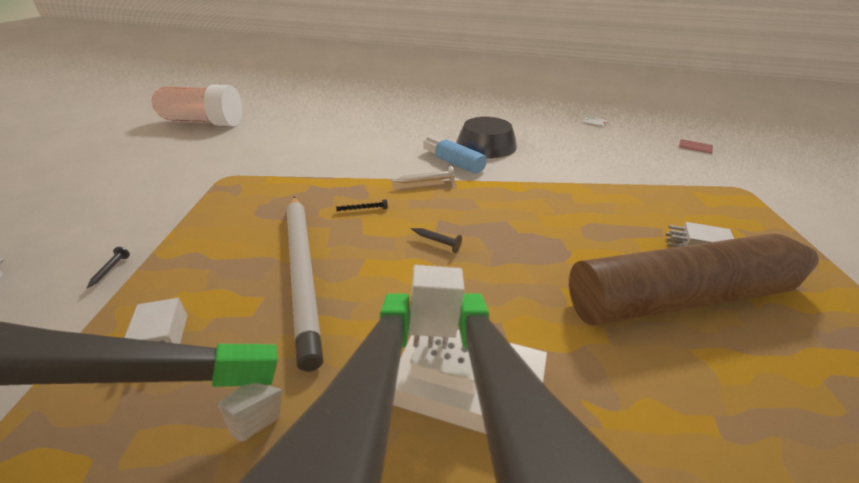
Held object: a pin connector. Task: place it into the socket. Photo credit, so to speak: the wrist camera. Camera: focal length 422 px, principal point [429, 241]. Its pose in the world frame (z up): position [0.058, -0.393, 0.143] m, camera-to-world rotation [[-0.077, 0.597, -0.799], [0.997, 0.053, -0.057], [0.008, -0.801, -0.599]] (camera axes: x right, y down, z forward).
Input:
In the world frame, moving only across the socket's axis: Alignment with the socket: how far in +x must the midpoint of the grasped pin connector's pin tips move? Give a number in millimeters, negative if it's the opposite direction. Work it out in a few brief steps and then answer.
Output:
Move right ≈ 7.1 mm, along [-0.03, 1.00, 0.00]
Move away from the camera ≈ -1.6 mm, along [-1.00, -0.03, 0.00]
x: 7.1 × -0.03 + -1.6 × -1.0 = 1.4 mm
=> +1.4
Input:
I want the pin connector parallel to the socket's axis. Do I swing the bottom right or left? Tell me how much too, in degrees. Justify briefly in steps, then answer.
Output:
Bottom at [430, 340]
30 mm back along its center line: [438, 277]
If it were straight, that would be at [430, 279]
The difference has a component of 7.4 px right
At about 3.1 px/mm, that's 7.4 / 3.1 = 2.4 mm
Its rear end leans asin(2.4 / 30) = 5° that way, so its bottom points left
=> Right, 5°
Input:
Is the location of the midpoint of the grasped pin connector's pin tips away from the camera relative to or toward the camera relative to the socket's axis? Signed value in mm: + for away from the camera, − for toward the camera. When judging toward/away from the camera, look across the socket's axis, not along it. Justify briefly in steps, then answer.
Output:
Bottom at [430, 340], socket at [449, 350]
Gap along the axis ≈ 3.2 mm
Pushed straight in, it lands at [429, 346]
Its miss has a component of 3.4 px away from the camera
Scale that way ≈ 2.18 px/mm
Offset = 3.4 / 2.18 = 1.6 mm
=> +1.6
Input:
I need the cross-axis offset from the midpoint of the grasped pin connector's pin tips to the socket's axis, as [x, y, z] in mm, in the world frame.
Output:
[1.4, 7.2, 0.0]
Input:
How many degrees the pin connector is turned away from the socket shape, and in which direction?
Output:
18° counterclockwise
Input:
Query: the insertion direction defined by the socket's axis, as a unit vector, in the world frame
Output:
[0.00, 0.00, -1.00]
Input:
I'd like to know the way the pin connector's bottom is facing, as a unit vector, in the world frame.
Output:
[0.05, -0.08, -1.00]
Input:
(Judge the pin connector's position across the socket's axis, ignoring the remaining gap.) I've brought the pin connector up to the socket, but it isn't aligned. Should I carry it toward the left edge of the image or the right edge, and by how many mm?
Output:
The right edge, 7.1 mm
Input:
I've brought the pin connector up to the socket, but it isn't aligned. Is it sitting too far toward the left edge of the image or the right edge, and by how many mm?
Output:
The left edge, 7.1 mm
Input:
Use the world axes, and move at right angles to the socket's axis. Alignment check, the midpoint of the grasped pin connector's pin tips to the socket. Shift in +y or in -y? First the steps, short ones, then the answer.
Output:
Move right ≈ 7.1 mm, along [-0.03, 1.00, 0.00]
Move away from the camera ≈ -1.6 mm, along [-1.00, -0.03, 0.00]
y: 7.1 × 1.0 + -1.6 × -0.03 = 7.1 mm
=> +y
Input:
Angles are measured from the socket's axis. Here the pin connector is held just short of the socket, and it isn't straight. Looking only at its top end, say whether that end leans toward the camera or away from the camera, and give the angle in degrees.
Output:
Away from the camera, 3°
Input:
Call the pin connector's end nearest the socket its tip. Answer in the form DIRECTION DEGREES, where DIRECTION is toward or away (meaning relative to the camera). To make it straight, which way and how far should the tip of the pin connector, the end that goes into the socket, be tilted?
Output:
away 3
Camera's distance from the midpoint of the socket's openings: 15.9 cm
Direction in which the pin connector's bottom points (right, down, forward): [-0.09, 0.82, 0.56]
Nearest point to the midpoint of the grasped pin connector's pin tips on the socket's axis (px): [449, 345]
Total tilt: 5°
